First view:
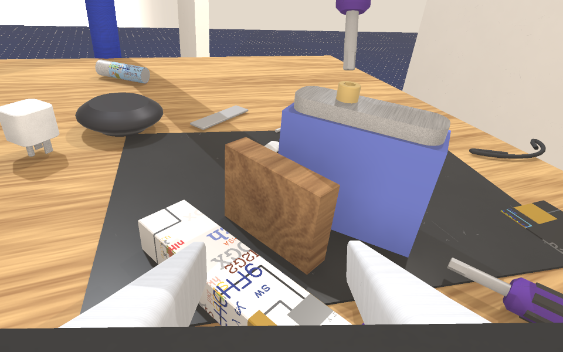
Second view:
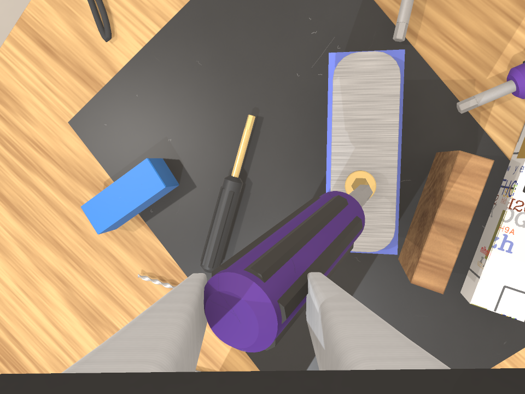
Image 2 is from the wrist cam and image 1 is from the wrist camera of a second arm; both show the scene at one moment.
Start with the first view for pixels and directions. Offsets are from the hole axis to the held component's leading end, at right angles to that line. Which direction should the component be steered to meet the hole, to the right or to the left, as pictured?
It should be steered to the right.
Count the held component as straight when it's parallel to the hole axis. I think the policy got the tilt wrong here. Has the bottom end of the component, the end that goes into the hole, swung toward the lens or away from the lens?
toward
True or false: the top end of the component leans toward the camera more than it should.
False
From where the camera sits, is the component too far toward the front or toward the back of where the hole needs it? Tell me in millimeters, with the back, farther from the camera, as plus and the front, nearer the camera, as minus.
-1 mm
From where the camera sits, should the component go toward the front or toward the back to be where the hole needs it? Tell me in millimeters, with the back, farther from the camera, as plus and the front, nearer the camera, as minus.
+1 mm
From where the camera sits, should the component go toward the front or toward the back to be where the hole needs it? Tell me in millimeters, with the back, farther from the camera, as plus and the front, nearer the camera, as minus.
+1 mm
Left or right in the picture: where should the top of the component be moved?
Right
